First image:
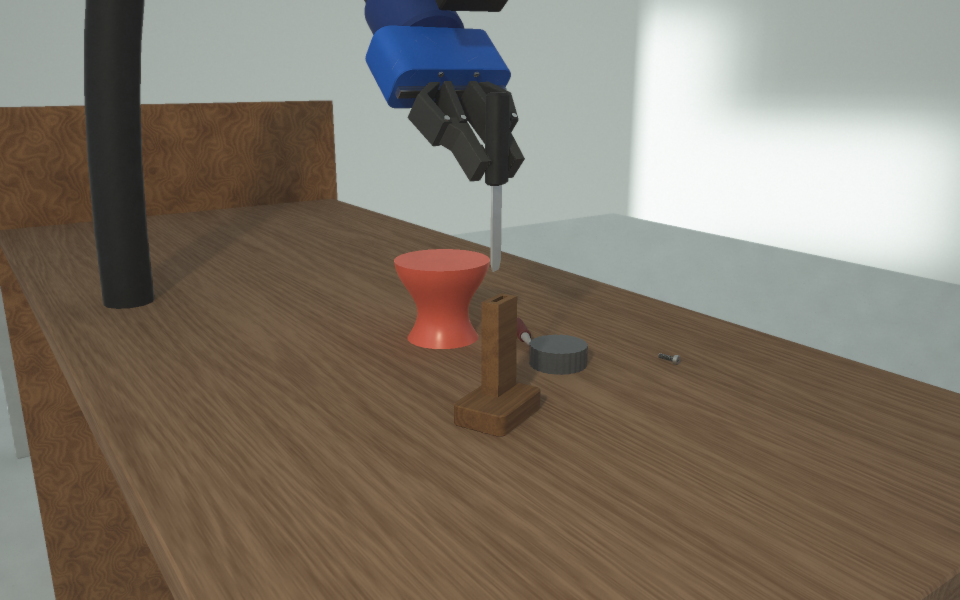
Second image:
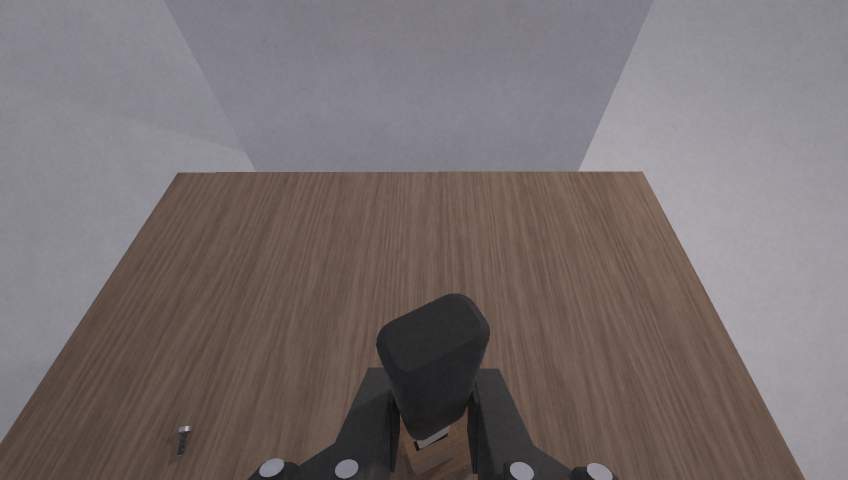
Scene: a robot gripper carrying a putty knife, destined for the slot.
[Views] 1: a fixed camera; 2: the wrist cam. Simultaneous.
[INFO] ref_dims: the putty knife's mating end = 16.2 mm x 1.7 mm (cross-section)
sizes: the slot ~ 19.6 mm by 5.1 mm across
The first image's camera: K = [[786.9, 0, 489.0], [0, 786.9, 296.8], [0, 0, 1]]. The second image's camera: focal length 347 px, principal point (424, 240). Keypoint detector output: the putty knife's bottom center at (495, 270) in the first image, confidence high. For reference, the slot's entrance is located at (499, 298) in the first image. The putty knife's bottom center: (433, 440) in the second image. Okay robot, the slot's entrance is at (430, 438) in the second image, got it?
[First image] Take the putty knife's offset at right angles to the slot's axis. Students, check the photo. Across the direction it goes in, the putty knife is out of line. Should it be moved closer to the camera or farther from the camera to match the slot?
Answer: Closer
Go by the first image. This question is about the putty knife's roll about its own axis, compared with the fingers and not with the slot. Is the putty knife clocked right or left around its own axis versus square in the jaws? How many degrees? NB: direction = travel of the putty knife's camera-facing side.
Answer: 28° right
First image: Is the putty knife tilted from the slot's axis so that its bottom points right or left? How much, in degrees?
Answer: 0°
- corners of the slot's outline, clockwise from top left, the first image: (490, 301), (502, 295), (508, 296), (496, 302)
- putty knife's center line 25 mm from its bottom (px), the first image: (495, 240)
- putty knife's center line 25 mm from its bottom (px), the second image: (433, 432)
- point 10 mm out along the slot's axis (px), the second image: (430, 436)
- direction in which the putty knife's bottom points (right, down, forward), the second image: [0.02, 0.61, 0.79]
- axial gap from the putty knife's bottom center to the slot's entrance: 23.1 mm
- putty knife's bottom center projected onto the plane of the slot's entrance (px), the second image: (433, 446)
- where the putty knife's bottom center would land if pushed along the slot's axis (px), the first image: (495, 298)
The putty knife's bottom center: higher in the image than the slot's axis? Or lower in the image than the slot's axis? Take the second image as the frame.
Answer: lower
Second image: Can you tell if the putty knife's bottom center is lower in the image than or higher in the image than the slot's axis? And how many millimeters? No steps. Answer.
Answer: 3.6 mm lower
